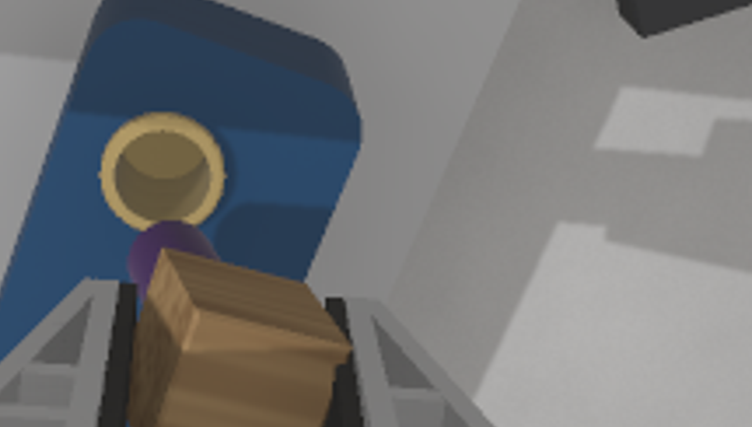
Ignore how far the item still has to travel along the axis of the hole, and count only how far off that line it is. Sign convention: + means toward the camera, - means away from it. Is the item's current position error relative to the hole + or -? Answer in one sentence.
The error is -.

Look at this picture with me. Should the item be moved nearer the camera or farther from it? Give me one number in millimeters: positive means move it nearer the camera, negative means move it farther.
+8 mm

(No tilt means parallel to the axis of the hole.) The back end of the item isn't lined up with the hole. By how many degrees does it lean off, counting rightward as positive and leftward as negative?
+11°

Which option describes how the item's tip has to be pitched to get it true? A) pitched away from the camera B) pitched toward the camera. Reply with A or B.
B

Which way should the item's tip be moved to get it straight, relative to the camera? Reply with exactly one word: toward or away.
toward

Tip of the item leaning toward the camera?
No

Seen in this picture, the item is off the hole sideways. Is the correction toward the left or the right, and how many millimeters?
Toward the left, 1 mm

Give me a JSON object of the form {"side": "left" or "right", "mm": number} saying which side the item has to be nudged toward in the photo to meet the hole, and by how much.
{"side": "left", "mm": 1}
